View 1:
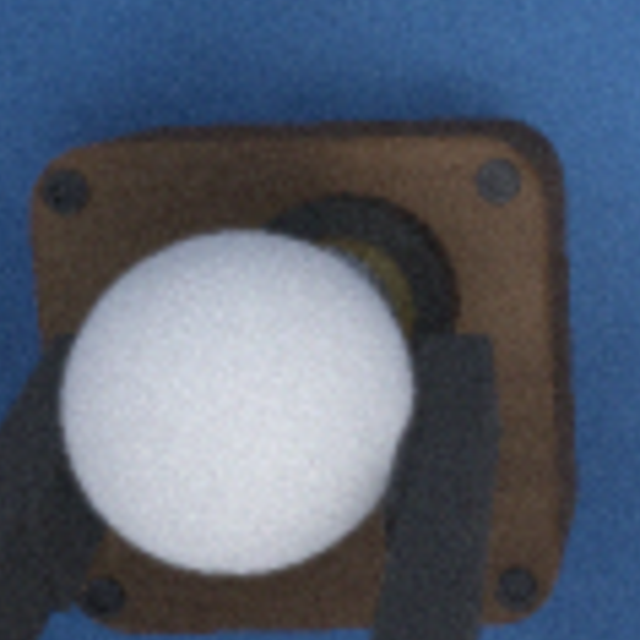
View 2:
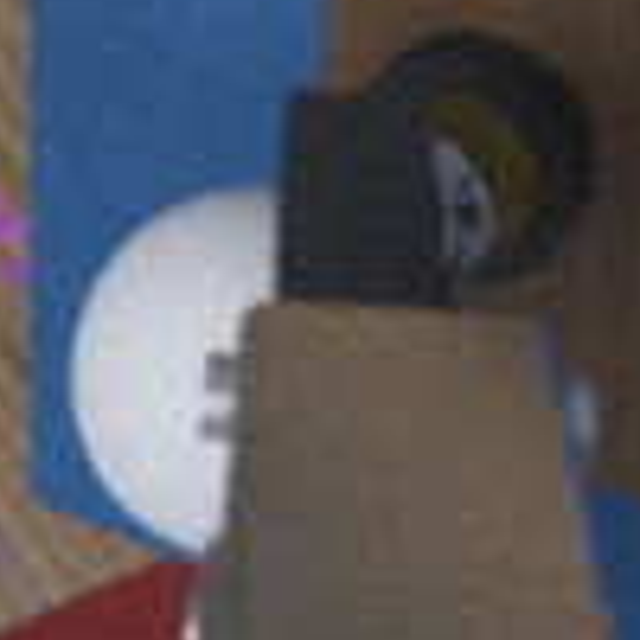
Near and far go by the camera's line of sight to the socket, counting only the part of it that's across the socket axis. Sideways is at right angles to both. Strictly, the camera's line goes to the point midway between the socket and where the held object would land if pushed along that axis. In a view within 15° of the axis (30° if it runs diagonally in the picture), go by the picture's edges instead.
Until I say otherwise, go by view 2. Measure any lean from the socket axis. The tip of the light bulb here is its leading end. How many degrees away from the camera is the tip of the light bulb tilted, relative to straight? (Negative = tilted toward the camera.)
2°
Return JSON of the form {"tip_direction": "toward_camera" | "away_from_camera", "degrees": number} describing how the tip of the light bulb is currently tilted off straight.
{"tip_direction": "away_from_camera", "degrees": 2}
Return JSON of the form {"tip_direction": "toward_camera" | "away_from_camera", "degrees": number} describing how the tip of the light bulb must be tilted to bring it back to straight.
{"tip_direction": "toward_camera", "degrees": 2}
